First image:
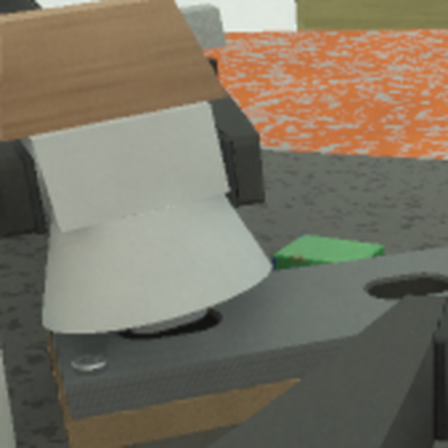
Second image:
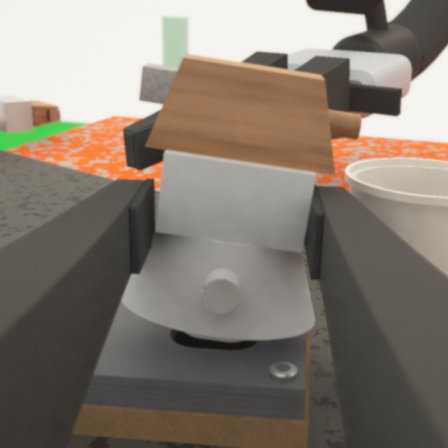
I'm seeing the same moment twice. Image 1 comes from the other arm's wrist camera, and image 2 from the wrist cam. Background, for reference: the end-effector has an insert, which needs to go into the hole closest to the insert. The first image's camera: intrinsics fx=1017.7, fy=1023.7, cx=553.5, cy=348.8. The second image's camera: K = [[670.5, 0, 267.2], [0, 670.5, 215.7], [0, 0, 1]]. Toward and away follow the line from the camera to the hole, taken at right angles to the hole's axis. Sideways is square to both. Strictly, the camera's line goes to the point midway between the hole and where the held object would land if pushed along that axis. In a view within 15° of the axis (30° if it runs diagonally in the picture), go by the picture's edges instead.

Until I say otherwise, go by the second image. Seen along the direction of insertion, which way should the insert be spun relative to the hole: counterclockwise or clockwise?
It should be spun clockwise.
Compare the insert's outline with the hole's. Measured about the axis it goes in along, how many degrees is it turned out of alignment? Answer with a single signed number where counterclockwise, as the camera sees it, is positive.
+5 degrees
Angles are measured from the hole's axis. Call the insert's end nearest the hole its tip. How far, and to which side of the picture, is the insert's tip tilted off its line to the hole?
7° to the left
